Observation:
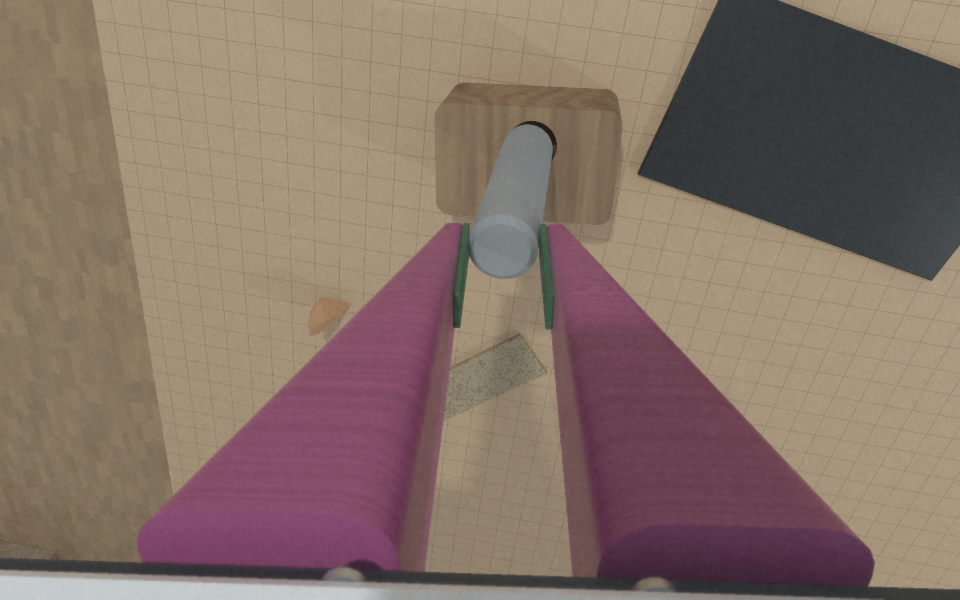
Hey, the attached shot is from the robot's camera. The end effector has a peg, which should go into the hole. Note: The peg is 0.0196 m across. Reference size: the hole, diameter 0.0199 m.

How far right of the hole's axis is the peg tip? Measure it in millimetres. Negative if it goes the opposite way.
-1
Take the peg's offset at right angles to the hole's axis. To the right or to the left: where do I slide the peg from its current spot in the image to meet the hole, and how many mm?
To the right, 1 mm
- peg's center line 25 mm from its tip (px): (522, 168)
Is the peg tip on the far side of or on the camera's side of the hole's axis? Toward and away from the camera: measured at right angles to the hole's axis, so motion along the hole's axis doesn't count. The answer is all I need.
far side
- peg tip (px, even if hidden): (527, 148)
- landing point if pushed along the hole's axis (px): (527, 147)
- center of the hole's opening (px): (531, 146)
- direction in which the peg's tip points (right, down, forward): [0.14, -0.49, 0.86]
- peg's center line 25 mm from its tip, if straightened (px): (522, 168)
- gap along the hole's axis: 0 mm
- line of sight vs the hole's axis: 17°
